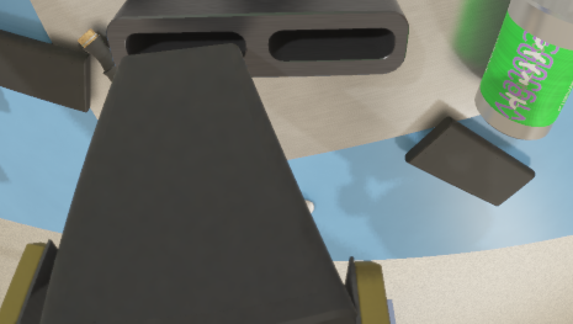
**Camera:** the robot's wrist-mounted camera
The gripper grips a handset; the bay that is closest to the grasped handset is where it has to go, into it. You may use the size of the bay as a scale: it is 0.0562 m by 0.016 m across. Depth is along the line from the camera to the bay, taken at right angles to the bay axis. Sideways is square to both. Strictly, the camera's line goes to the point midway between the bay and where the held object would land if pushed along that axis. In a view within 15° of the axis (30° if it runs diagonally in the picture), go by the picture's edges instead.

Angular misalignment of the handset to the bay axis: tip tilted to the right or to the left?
Left
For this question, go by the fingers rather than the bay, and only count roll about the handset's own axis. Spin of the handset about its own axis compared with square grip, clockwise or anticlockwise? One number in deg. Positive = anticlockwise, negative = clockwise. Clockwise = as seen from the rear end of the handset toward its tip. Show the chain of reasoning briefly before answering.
Across its tip, its midline runs from [122, 67] to [238, 53]
Square in the fingers, that would run from [121, 66] to [238, 55]
So it's rolled about 1° anticlockwise
Final answer: 1
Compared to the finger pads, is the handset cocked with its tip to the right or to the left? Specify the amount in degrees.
Left, 14°
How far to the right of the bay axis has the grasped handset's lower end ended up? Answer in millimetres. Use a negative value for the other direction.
0.4
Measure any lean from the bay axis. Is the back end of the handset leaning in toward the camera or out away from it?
toward
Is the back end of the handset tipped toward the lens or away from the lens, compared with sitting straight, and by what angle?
Toward the lens, 17°
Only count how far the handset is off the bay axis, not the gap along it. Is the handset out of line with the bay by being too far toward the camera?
Yes
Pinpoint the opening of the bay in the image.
[183, 48]
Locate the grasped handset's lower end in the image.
[179, 61]
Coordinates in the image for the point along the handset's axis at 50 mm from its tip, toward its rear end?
[180, 117]
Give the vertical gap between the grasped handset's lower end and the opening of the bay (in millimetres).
15.2 mm
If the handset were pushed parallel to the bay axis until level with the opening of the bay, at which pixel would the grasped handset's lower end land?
[187, 42]
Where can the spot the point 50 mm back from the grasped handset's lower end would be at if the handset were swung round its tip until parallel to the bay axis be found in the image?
[149, 146]
